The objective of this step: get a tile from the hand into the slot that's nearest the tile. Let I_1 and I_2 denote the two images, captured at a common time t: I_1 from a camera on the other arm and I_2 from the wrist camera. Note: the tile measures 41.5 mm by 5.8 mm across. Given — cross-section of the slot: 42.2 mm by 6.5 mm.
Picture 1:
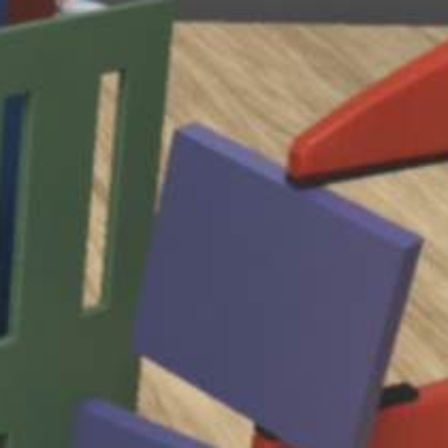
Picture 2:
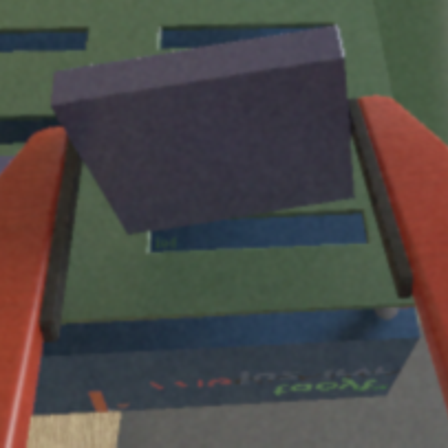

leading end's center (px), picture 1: (160, 236)
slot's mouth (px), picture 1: (105, 194)
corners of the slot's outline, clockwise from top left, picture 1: (102, 75), (127, 70), (107, 306), (83, 314)
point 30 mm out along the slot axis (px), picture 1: (248, 243)
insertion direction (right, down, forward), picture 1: [-0.77, -0.28, 0.57]
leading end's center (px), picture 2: (240, 201)
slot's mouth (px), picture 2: (258, 230)
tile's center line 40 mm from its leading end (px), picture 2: (202, 84)
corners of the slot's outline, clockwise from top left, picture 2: (150, 218), (363, 210), (368, 242), (148, 251)
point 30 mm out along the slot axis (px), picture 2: (266, 154)
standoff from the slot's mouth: 13 mm
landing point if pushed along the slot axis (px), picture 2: (238, 230)
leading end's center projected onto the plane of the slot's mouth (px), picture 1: (103, 216)
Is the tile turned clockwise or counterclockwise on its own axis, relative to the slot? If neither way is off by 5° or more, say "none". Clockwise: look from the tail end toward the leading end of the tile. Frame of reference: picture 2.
none
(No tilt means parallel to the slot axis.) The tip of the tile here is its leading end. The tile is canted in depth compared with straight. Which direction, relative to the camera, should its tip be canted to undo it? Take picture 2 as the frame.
Toward the camera
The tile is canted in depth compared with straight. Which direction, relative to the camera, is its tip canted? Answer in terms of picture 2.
Away from the camera
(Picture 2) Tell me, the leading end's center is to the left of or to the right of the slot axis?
left
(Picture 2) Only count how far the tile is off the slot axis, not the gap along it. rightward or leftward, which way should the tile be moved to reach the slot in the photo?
rightward
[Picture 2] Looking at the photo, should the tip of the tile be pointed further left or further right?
It should be pointed further left.
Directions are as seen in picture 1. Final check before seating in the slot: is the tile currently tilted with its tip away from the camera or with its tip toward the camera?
It is tilted with its tip 4.2° toward the camera.
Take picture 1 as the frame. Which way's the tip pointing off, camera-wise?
Toward the camera.
